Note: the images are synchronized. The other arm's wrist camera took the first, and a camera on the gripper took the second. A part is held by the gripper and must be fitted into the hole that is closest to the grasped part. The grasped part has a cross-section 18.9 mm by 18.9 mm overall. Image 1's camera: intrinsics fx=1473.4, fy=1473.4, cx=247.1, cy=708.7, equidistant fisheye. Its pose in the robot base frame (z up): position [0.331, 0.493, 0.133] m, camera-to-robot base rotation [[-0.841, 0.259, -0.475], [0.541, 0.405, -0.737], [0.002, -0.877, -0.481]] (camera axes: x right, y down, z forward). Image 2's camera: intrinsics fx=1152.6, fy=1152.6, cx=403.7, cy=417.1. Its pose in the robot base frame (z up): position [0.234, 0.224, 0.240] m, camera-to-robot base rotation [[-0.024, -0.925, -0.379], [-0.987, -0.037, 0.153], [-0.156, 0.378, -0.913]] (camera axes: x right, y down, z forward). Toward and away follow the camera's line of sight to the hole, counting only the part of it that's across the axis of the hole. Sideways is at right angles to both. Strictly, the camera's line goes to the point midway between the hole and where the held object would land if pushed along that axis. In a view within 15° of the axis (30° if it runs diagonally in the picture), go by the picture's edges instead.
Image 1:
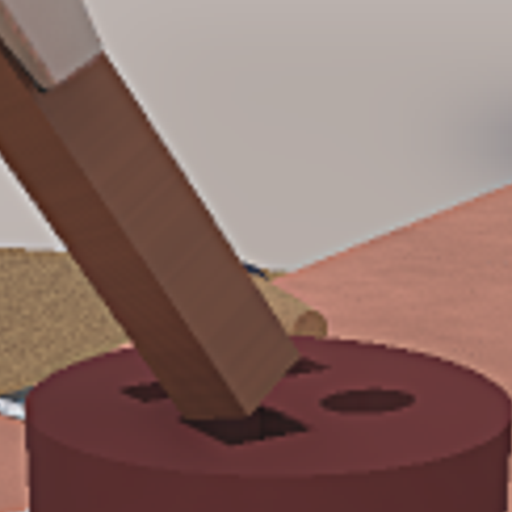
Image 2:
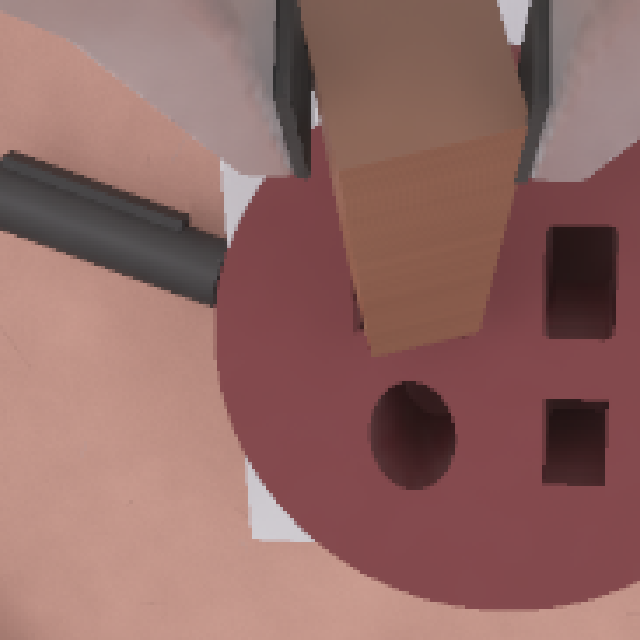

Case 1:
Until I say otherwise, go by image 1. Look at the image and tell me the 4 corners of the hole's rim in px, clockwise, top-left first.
(179, 419), (261, 404), (315, 428), (231, 445)

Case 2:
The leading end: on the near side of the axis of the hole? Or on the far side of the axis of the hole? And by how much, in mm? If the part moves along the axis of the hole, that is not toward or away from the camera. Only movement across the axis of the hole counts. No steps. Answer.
Far side, 2 mm

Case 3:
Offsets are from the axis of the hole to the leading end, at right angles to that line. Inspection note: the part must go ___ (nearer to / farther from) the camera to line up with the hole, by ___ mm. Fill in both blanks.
Nearer to, 2 mm

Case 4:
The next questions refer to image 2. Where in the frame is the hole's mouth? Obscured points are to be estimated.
(408, 280)

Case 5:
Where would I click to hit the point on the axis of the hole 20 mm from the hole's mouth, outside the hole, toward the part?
(389, 313)

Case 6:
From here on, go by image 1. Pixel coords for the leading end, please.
(243, 388)

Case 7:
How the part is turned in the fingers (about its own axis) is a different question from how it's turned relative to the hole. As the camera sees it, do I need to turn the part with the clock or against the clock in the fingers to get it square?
with

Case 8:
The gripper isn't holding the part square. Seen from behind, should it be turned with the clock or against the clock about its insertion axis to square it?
It should be turned with the clock.

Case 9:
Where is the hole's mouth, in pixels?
(246, 423)

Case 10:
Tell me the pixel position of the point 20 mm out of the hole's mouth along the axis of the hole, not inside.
(246, 326)

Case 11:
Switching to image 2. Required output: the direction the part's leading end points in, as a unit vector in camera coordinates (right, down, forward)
[0.01, 0.15, 0.99]

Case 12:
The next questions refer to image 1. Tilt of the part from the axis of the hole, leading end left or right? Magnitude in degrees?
Right, 30 degrees

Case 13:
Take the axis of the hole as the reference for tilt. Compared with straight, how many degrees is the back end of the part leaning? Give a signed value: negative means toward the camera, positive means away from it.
-11°

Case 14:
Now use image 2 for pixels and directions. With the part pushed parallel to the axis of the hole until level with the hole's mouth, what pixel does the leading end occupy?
(418, 281)

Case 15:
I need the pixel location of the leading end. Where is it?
(412, 292)

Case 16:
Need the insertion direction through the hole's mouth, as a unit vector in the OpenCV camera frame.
[0.16, -0.38, 0.91]

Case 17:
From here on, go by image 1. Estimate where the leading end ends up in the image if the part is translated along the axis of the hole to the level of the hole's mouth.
(243, 421)

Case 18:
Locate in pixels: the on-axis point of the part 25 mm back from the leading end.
(177, 289)

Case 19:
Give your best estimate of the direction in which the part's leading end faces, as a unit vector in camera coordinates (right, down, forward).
[0.50, 0.67, 0.55]

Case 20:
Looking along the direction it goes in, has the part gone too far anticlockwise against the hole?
Yes

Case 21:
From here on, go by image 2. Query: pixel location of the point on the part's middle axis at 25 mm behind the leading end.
(412, 250)

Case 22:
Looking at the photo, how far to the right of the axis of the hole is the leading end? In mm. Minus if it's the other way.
+2
